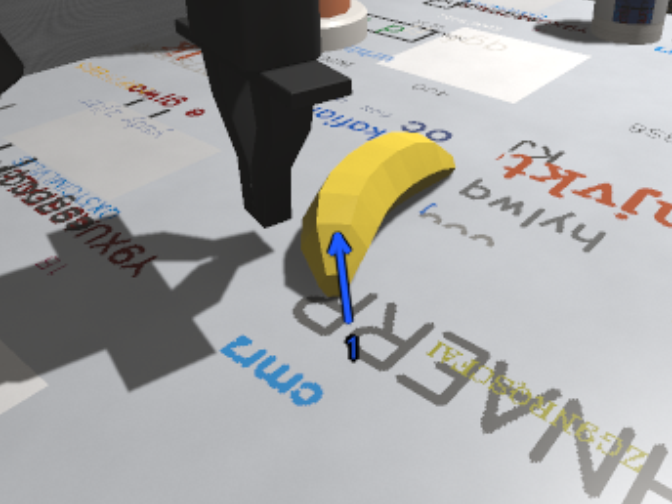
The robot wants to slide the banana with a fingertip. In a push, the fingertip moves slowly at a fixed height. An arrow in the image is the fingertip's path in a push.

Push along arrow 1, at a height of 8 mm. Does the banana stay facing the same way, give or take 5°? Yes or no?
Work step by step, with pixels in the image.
The push goes from (348, 320) to (337, 235).
In the image, it goes mostly up.
The center of mass is at (372, 191). Projected to the push's height, it's at (372, 201).
The push's line passes left of the center of mass.
Pushing up, left of the center of mass, turns it clockwise.
Answer: No
